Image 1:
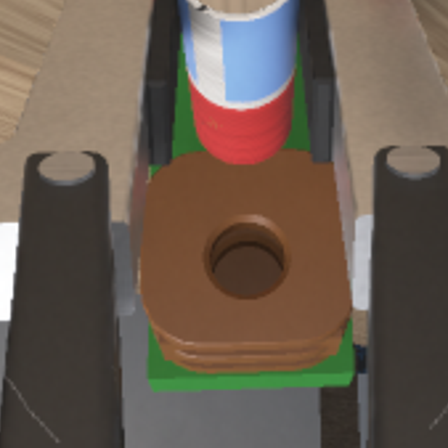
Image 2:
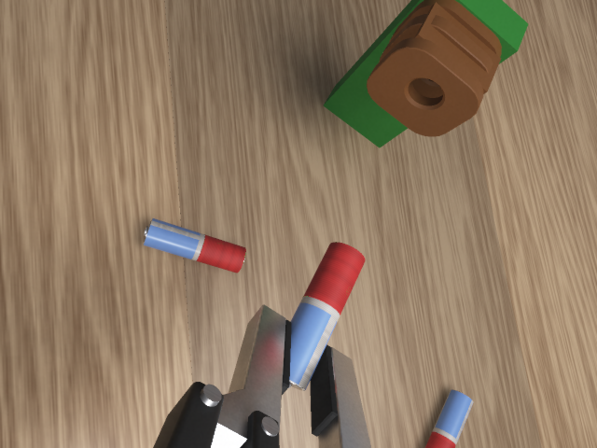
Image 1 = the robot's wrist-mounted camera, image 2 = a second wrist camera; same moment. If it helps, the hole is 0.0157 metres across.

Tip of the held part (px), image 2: (347, 252)
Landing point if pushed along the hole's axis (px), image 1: (246, 259)
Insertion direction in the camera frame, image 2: [0.45, -0.81, 0.39]

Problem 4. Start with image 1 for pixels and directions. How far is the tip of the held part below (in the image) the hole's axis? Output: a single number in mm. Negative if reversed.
1
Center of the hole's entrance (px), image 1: (247, 256)
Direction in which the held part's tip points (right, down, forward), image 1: [-0.05, 0.35, 0.94]

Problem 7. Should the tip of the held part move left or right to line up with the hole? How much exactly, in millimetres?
0 mm
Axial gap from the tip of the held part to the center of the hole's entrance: 83 mm
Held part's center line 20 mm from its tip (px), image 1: (241, 66)
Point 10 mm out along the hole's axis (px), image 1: (246, 244)
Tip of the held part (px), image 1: (243, 119)
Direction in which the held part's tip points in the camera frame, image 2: [0.44, -0.81, 0.38]
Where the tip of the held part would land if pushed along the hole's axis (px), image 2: (425, 94)
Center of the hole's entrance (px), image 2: (424, 94)

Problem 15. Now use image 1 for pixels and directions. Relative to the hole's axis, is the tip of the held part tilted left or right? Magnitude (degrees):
0°
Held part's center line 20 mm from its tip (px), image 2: (324, 300)

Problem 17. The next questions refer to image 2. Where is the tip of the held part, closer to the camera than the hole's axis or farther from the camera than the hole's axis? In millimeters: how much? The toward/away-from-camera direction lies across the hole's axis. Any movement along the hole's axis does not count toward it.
1 mm closer
